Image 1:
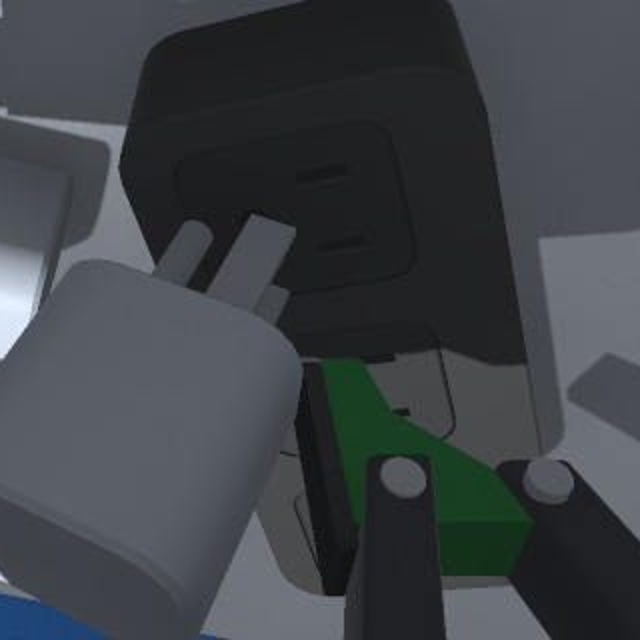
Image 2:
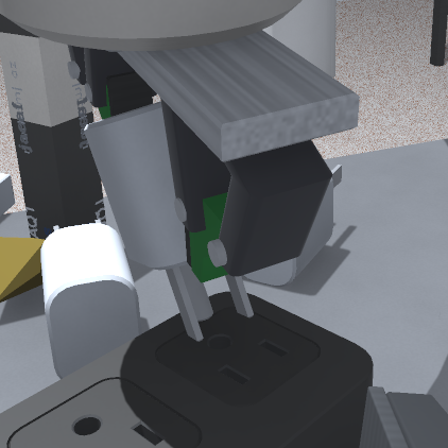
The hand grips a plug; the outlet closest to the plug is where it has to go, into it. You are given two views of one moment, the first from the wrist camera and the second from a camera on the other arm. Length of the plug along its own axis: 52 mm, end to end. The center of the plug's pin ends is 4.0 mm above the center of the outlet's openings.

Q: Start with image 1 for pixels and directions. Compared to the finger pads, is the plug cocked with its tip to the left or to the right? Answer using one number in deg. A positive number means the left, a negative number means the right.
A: -28
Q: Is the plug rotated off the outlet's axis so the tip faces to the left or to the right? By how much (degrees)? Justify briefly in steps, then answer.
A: Tip at (237, 243)
50 mm back along its center line: (57, 552)
If it were straight, that would be at (216, 565)
The difference has a component of 166.7 px to the left
At about 9.67 px/mm, that's 166.7 / 9.67 = 17.2 mm
Its rear end leans asin(17.2 / 50) = 20° that way, so its tip points to the right
=> right, 20 deg
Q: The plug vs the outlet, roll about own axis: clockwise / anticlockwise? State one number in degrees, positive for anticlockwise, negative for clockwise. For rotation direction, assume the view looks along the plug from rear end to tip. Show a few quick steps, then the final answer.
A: Across its tip, its midline runs from (184, 225) to (292, 262)
Matched to the outlet, that would run from (187, 239) to (291, 247)
So it's rolled about 19° clockwise
=> -19
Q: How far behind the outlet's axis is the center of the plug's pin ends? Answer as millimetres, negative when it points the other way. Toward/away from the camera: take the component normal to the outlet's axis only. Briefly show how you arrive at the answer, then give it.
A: Image 1: tip at (237, 243), outlet at (295, 218)
Image 2: tip at (213, 322), outlet at (237, 351)
Let g be the gap along the axis, d the offset away from image 1's camera, and s the offset to the right in image 1
s ≈ -8.0 mm
In image 1 it looks 3.5 mm out along the axis: 0.61 g + 0.79 d + 0.04 s = 3.5
In image 2 it looks 6.9 mm out along the axis: 0.81 g - 0.28 d - 0.52 s = 6.9
Solving: g = 4.0 mm, d = 1.8 mm
=> 1.8
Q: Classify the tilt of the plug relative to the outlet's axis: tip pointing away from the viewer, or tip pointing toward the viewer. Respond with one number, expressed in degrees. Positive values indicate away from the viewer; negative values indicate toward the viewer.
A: -7
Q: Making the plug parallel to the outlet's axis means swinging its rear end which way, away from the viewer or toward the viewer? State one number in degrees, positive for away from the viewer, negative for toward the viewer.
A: -7
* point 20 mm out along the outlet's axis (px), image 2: (234, 274)
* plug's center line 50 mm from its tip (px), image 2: (143, 115)
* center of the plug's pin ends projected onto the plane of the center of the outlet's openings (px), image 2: (214, 336)
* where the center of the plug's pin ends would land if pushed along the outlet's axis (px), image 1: (238, 225)
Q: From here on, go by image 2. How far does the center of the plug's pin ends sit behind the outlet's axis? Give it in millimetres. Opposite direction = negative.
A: 6.3
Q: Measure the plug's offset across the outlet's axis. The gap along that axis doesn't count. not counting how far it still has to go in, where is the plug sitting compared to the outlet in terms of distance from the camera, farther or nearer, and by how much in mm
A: farther, 6.3 mm
